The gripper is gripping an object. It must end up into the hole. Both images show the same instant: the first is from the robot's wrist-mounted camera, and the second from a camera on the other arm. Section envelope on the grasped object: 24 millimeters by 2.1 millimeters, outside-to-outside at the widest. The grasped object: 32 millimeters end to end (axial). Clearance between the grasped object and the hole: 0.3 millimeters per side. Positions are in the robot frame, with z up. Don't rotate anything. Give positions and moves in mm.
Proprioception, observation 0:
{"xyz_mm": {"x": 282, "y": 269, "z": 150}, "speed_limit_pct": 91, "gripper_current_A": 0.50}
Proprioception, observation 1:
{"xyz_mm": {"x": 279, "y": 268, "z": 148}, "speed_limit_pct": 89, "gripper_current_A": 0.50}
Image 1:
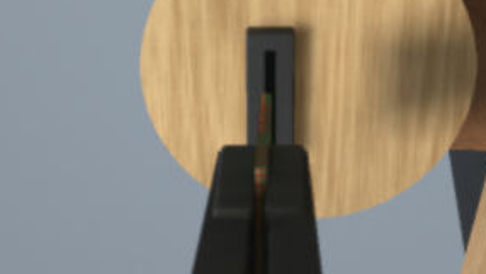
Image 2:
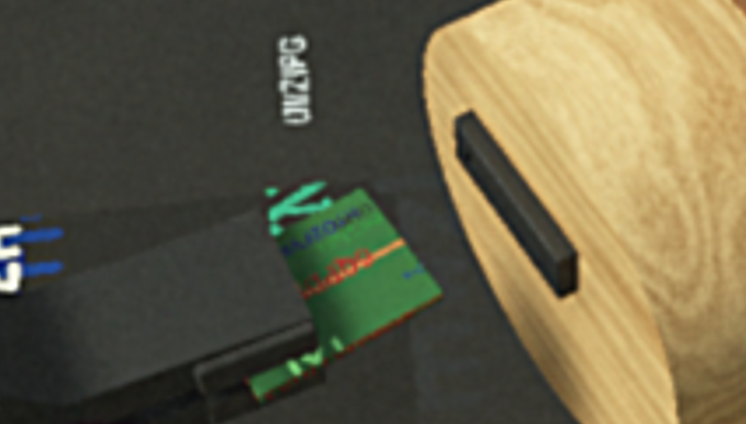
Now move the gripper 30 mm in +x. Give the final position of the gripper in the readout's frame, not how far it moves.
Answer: {"x": 309, "y": 268, "z": 148}
